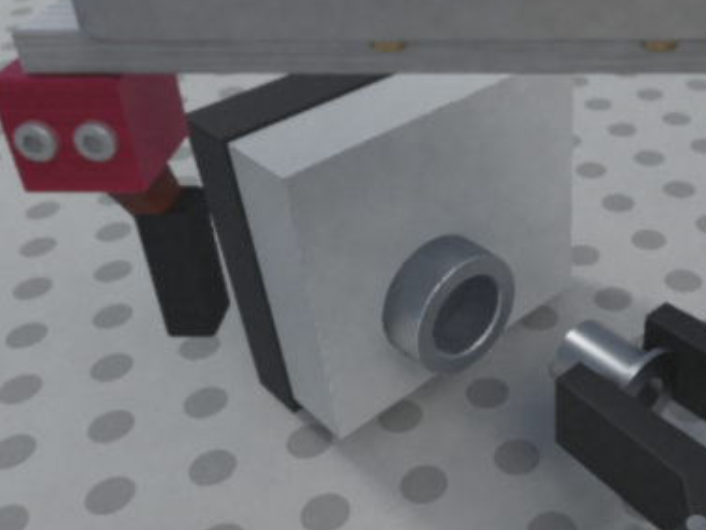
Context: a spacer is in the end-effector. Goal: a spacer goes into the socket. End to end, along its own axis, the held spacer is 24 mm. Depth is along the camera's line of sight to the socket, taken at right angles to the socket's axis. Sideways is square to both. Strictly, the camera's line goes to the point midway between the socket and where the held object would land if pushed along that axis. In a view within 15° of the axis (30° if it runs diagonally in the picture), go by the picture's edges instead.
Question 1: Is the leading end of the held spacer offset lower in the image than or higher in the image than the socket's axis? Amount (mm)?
8.2 mm higher
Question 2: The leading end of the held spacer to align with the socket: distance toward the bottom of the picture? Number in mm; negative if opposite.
8.2
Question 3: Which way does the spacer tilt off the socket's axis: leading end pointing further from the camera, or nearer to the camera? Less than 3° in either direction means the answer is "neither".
neither
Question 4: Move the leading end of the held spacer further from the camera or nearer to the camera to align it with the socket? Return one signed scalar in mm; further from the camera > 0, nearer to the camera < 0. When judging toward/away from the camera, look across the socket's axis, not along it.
-9.1
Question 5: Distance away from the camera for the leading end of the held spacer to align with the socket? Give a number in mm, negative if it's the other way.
-9.1
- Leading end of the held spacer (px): (578, 351)
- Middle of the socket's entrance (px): (468, 316)
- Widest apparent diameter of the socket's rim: 89 px
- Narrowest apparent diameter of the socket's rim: 52 px
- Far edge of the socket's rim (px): (489, 329)
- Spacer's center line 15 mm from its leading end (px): (620, 379)
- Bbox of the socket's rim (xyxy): [434, 276, 500, 356]
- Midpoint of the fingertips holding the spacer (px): (612, 371)
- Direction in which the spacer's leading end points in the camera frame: [-0.69, -0.44, 0.58]
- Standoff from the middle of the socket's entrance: 30.0 mm
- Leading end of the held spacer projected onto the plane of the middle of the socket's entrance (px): (500, 302)
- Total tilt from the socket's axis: 2°
